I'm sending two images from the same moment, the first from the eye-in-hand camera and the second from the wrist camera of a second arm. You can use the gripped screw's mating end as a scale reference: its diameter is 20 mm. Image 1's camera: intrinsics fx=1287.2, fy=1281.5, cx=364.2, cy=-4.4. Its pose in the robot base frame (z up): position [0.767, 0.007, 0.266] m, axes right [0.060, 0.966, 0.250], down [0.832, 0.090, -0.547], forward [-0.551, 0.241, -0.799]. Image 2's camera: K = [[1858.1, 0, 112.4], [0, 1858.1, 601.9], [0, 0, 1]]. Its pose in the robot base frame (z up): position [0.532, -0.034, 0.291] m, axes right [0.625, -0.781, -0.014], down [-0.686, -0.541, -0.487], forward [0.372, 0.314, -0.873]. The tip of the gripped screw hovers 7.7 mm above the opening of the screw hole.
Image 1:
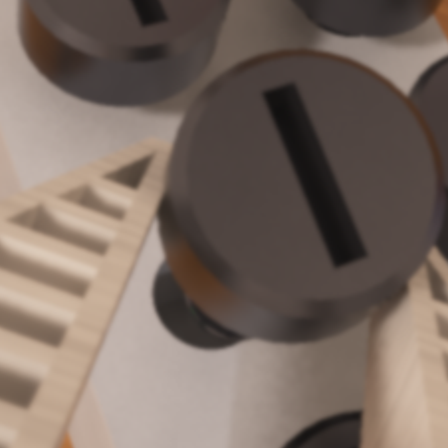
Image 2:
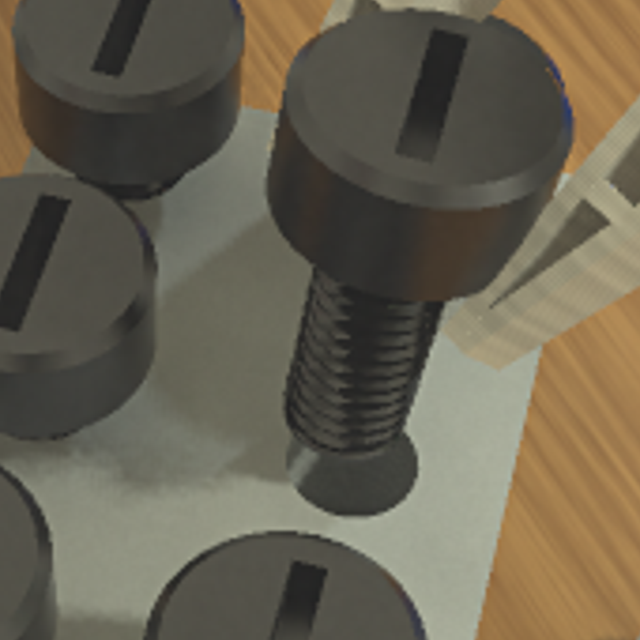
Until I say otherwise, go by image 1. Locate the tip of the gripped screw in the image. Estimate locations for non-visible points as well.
(238, 286)
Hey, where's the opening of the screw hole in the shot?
(210, 293)
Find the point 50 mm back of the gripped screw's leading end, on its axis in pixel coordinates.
(293, 203)
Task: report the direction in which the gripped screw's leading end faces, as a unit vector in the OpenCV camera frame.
[-0.24, 0.44, 0.87]
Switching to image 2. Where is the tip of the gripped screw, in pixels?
(343, 415)
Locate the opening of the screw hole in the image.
(352, 461)
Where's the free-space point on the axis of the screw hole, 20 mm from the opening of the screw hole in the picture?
(365, 388)
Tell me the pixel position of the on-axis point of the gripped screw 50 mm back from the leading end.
(410, 175)
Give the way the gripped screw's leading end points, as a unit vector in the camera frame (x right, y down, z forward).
[-0.08, 0.56, 0.82]
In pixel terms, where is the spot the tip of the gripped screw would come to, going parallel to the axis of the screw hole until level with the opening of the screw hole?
(338, 443)
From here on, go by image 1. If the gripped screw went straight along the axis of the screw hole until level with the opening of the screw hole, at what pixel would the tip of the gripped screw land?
(231, 302)
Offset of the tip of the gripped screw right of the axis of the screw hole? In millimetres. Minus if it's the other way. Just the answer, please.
+4.1
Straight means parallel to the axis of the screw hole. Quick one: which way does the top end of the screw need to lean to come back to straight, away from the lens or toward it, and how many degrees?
Away from the lens, 7°
